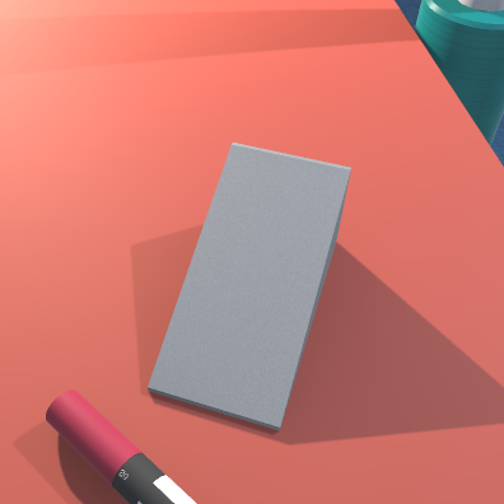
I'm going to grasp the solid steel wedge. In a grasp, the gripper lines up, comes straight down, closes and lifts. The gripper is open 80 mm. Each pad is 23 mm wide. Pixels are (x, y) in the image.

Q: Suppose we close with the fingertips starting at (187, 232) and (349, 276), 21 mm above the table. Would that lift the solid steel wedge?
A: Yes
